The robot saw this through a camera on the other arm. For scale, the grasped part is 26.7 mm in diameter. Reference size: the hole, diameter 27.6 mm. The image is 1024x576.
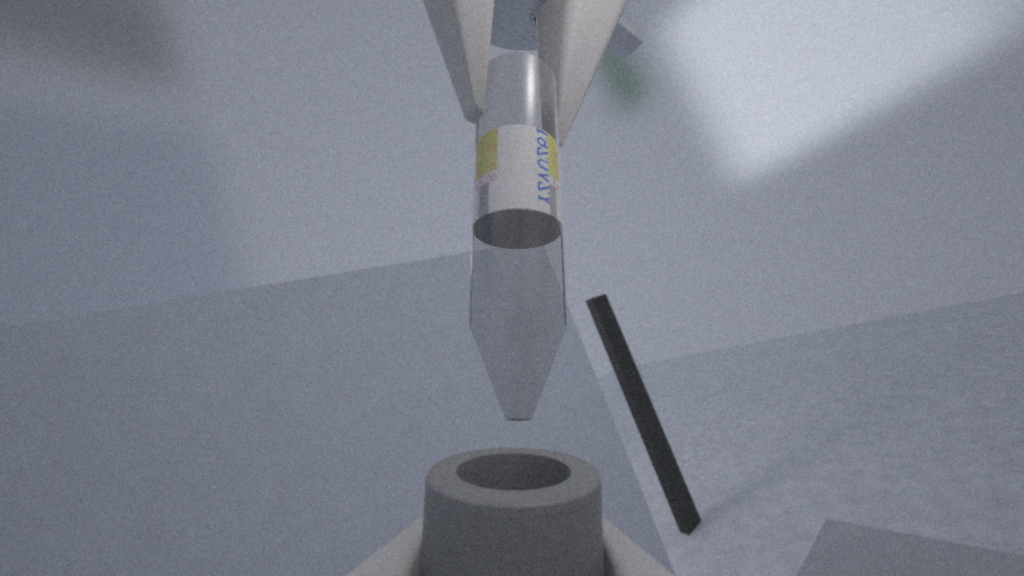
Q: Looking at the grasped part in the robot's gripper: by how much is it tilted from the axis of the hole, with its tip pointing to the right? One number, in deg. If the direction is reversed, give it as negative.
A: 1
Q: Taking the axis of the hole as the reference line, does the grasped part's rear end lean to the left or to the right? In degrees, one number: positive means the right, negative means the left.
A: -1
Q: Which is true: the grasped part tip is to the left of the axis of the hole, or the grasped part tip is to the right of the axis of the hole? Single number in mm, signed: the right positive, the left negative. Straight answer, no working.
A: 1.1
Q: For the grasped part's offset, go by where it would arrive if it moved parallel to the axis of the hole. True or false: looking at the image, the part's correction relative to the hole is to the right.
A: False
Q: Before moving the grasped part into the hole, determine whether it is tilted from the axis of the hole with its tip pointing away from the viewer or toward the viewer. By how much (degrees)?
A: 4° toward
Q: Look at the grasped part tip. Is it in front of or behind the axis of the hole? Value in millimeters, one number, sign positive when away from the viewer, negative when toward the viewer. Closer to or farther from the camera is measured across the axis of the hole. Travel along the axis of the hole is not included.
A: 2.2
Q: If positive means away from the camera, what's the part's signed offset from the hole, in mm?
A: +2.2 mm
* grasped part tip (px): (518, 419)
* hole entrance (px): (513, 468)
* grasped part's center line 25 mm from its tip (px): (518, 322)
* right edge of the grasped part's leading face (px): (531, 419)
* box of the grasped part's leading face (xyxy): [505, 418, 531, 420]
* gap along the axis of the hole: 11.0 mm
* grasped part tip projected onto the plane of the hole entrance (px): (518, 466)
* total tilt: 4°
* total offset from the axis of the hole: 2.4 mm
